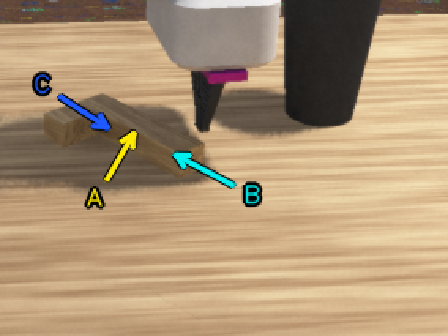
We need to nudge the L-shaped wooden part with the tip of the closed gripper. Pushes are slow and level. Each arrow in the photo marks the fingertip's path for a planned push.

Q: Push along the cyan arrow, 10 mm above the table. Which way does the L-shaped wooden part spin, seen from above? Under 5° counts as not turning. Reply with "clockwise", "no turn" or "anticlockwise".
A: no turn
